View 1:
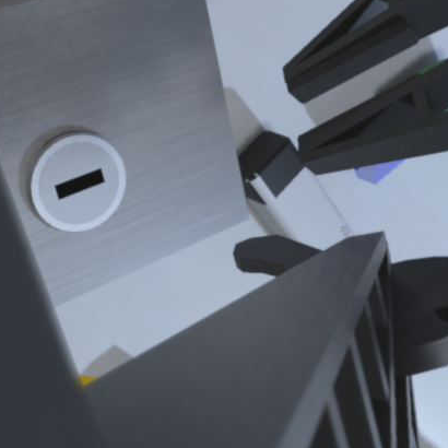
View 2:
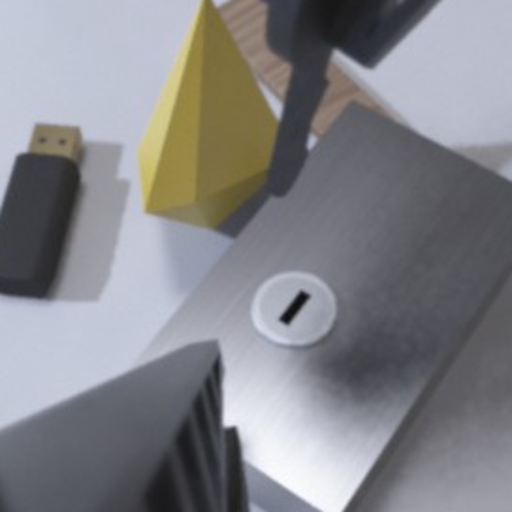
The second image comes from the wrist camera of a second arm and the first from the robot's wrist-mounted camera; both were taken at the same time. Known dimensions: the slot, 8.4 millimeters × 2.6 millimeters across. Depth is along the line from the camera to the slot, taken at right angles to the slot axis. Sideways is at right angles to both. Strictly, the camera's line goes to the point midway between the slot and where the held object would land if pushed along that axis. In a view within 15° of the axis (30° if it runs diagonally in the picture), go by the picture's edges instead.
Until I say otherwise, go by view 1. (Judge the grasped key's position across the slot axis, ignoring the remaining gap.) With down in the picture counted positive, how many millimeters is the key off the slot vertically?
-2 mm
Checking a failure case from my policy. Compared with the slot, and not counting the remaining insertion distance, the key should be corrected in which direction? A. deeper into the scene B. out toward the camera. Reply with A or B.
B
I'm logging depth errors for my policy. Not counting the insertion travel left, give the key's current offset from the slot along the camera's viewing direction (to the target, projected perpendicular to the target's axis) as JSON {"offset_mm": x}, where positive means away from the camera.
{"offset_mm": 3}
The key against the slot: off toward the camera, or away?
away
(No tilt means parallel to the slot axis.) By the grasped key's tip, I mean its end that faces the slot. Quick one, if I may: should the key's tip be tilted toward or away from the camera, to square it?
Toward
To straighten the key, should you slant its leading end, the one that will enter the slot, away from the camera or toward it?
toward
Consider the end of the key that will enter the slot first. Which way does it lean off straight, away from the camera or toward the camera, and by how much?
Away from the camera, 9°
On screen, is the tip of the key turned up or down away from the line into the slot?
down
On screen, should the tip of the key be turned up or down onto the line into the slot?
up
